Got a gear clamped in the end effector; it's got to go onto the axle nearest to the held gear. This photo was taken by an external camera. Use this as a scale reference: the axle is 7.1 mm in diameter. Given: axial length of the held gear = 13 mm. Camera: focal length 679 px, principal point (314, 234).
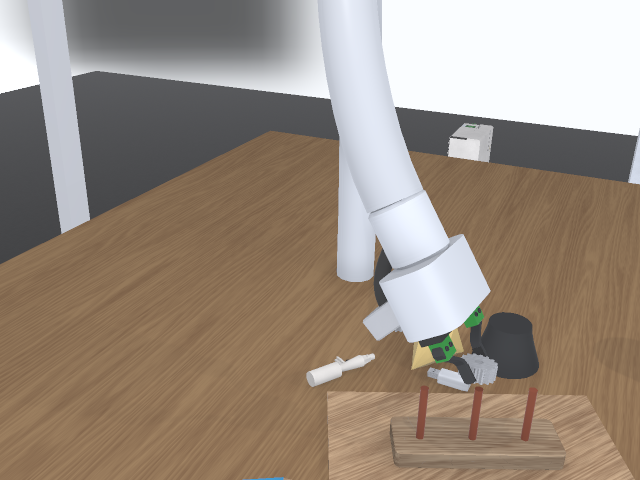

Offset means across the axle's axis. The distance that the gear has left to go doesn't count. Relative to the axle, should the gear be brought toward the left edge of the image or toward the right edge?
It should be brought toward the right edge.
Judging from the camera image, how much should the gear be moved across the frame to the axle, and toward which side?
3.7 mm toward the right
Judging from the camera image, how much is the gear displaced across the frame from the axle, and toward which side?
3.7 mm toward the left
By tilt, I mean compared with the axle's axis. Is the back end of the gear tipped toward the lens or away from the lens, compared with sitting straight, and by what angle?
Away from the lens, 9°
